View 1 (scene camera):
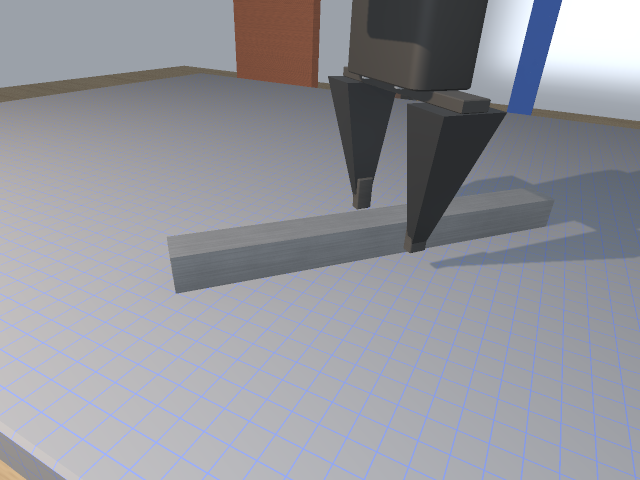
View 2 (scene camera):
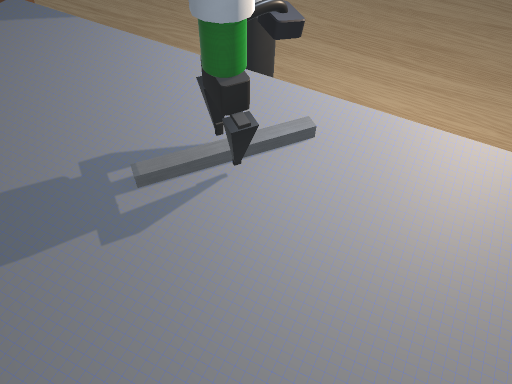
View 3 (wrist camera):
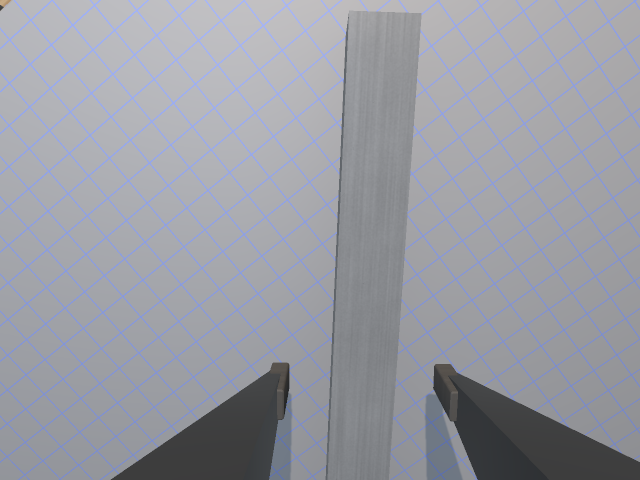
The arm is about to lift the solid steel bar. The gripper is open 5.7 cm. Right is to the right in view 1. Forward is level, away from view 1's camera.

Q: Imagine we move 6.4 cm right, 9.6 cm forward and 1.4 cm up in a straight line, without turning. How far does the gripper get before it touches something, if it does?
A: About 3.0 cm
